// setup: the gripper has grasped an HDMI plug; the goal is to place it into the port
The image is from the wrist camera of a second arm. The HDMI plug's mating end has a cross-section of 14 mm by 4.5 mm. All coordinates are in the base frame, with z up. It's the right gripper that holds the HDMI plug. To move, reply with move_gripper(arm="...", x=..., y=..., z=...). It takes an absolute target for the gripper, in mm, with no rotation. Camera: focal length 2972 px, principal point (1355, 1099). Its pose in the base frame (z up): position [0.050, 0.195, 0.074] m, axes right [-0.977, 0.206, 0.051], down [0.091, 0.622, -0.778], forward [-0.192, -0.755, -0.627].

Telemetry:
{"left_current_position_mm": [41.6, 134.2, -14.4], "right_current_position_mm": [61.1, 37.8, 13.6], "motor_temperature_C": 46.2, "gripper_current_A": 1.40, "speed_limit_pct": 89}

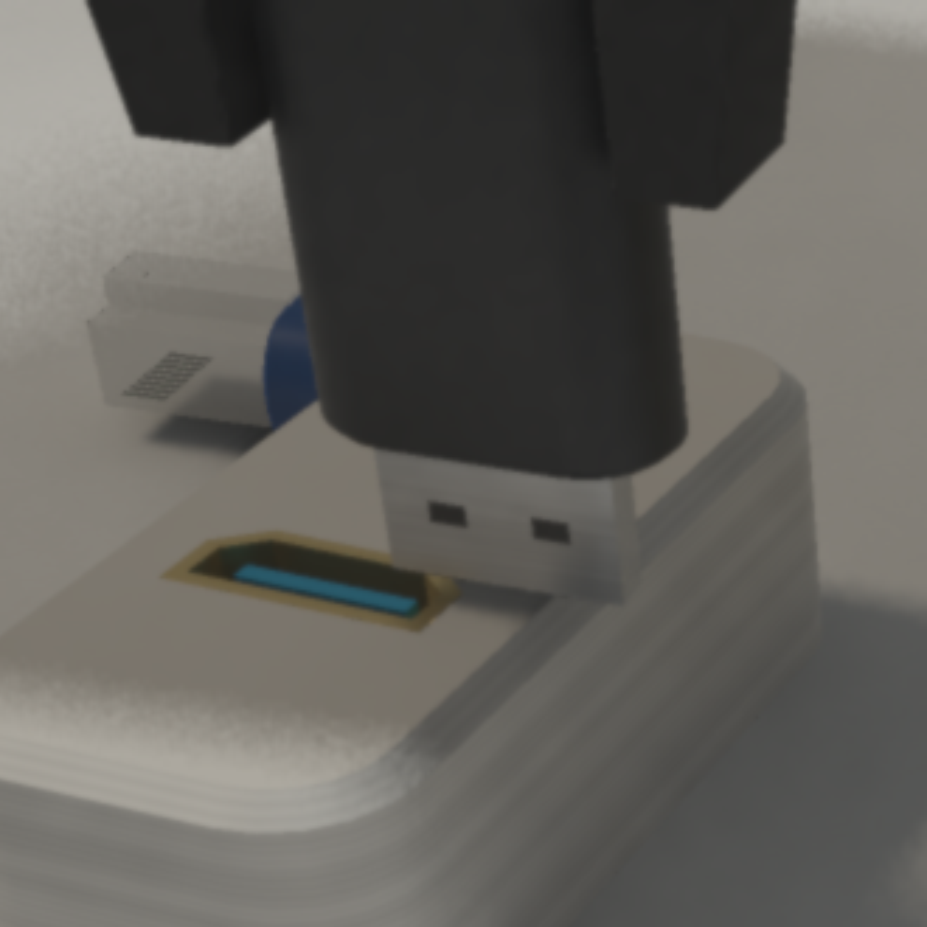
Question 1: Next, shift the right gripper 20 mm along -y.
move_gripper(arm="right", x=61.1, y=17.8, z=13.6)
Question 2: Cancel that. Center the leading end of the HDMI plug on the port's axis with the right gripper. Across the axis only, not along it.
move_gripper(arm="right", x=72.7, y=34.2, z=13.6)
